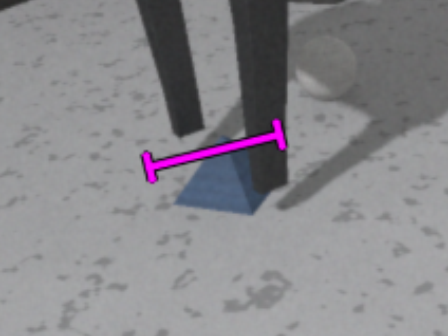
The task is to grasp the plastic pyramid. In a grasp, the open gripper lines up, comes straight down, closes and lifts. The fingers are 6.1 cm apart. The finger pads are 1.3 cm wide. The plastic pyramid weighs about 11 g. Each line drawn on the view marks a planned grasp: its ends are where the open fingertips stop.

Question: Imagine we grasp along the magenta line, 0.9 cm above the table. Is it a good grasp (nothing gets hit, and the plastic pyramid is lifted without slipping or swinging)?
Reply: No
